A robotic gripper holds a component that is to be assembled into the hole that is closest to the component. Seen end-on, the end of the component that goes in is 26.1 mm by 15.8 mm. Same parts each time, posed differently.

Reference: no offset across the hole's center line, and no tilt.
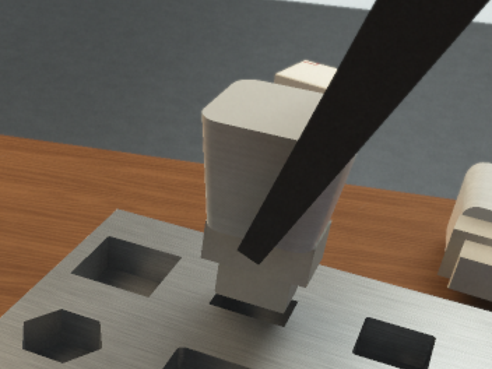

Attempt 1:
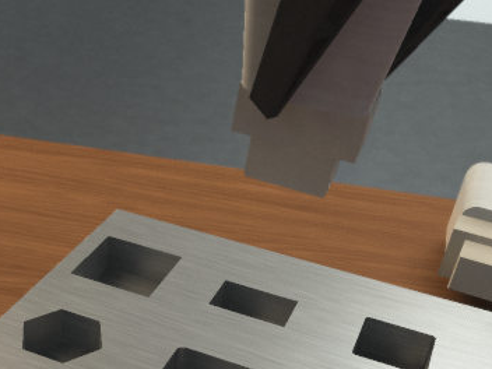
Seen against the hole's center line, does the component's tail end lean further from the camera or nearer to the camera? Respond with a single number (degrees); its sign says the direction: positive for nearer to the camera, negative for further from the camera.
2
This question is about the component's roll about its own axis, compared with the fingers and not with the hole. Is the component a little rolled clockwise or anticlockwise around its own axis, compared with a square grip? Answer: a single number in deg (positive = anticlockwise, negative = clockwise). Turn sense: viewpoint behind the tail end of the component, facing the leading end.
27
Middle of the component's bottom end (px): (289, 177)
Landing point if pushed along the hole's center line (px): (262, 312)
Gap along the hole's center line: 52.6 mm

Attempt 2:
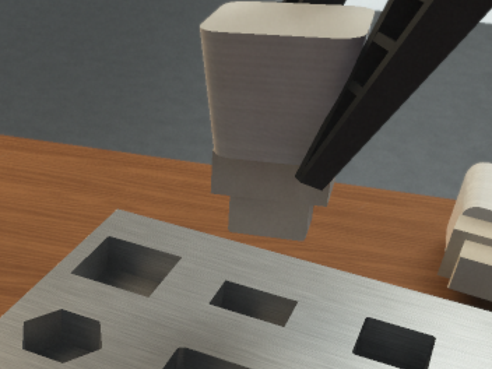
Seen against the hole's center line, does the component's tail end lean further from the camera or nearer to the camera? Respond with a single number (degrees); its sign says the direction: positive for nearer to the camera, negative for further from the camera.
-2
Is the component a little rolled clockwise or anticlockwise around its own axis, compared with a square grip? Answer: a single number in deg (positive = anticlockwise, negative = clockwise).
-32
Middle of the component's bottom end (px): (270, 227)
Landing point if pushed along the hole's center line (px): (256, 297)
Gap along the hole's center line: 29.5 mm

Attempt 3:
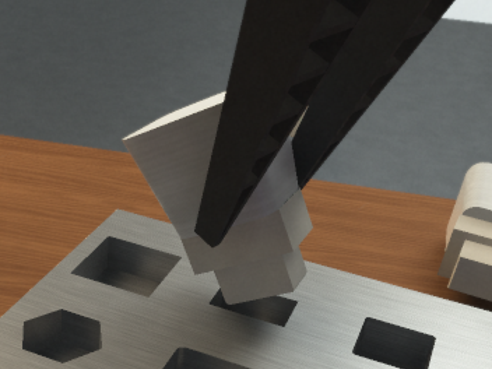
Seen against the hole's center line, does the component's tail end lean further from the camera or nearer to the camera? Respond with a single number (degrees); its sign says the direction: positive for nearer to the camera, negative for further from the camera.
-12
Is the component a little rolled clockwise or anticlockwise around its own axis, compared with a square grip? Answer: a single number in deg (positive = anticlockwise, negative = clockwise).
16
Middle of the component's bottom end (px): (267, 289)
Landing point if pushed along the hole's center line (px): (263, 308)
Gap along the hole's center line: 8.2 mm

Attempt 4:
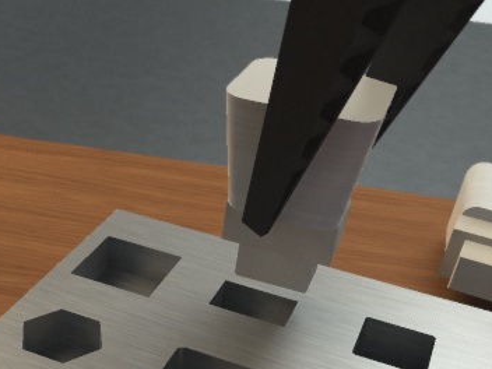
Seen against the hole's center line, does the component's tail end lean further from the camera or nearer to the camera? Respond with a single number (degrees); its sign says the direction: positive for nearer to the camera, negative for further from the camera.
0
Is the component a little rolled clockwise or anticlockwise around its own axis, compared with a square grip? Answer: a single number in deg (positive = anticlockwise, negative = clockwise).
20
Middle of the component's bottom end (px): (275, 273)
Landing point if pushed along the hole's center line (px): (270, 298)
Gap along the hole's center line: 10.6 mm

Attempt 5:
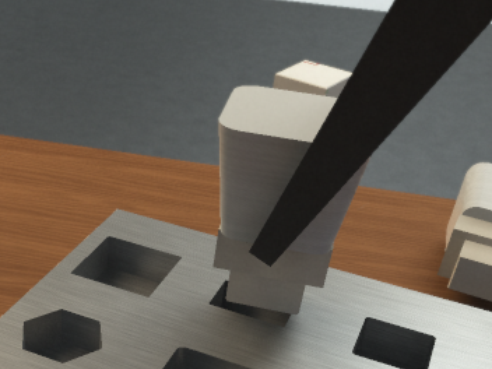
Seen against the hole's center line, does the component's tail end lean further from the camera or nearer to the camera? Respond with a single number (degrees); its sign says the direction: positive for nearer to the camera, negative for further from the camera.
-1
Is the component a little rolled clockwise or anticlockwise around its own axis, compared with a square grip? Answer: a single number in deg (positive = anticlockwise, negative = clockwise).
10
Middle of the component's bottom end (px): (264, 297)
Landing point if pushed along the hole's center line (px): (262, 303)
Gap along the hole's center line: 3.0 mm

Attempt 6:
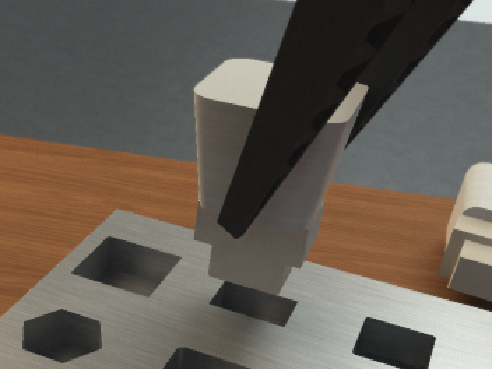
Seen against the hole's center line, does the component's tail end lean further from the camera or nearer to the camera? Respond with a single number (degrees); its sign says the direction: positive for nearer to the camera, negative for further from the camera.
0
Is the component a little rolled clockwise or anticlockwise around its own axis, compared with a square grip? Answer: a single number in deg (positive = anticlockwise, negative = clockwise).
15
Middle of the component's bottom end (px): (249, 275)
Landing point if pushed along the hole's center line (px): (244, 299)
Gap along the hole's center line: 10.5 mm
